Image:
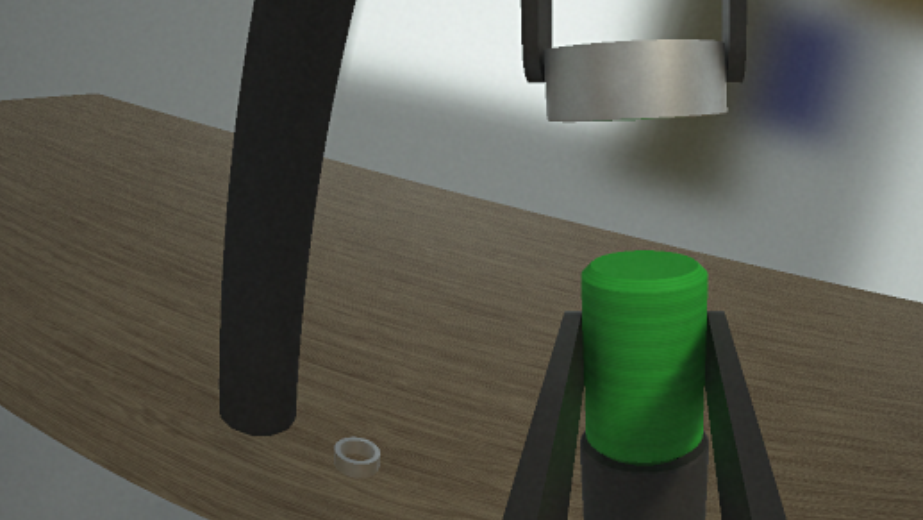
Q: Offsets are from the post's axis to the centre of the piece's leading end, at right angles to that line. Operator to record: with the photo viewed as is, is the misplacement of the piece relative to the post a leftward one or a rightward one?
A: Leftward

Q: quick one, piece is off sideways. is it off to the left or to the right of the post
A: to the left

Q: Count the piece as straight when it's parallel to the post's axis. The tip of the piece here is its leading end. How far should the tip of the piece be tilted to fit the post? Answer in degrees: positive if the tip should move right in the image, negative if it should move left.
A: -3°

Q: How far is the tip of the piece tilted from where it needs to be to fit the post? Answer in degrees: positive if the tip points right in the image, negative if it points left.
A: +3°

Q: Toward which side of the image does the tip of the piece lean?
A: Right

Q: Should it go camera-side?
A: Yes.
